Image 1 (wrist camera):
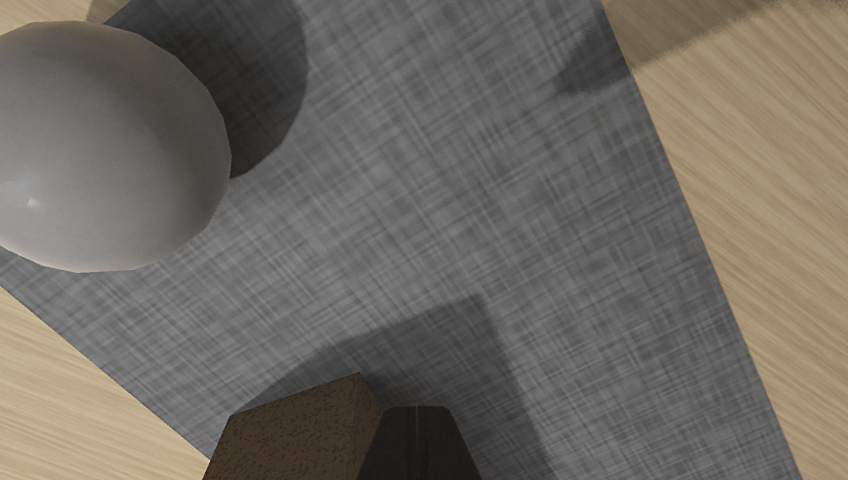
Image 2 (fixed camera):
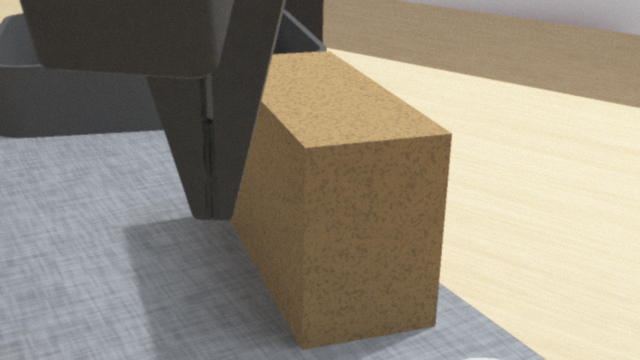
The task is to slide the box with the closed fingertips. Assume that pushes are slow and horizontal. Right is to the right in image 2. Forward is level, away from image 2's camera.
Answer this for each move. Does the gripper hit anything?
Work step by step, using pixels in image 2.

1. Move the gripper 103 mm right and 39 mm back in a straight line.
Path of the gripper's tip: (213, 217) to (570, 285)
Height above the table: 99 mm to 99 mm
Nothing is in the way.
Answer: No
